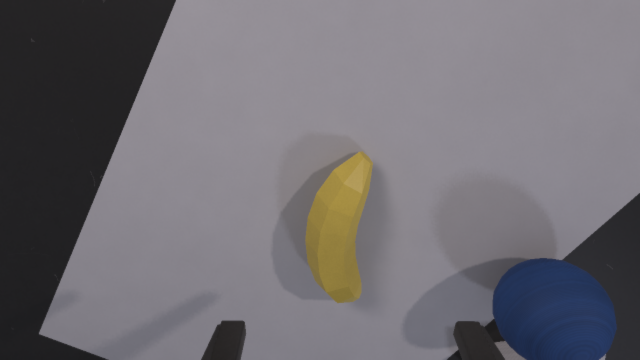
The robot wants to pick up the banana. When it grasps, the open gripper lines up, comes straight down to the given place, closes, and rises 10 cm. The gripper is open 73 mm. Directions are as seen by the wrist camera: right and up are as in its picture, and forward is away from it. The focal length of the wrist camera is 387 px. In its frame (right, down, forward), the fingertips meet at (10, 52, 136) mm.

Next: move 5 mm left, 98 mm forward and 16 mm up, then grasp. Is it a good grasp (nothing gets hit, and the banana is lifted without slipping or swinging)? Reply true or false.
true

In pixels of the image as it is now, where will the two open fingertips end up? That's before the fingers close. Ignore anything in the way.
(268, 238) and (389, 238)

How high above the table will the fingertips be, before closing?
7 mm
